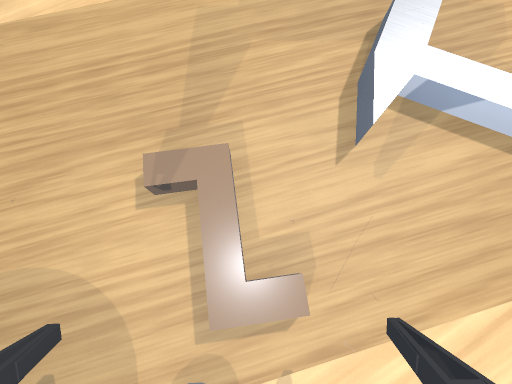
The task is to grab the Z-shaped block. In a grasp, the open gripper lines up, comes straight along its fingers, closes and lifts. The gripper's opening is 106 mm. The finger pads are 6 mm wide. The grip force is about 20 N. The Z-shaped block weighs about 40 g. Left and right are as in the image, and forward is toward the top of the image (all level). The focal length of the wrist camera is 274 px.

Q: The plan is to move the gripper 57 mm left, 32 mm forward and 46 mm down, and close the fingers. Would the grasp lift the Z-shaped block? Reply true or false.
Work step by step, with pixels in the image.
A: Open fingertips: (23, 243) and (228, 240)
Their height above the table: 7 mm
Way in: a finger hits the Z-shaped block at (227, 254).
Answer: false
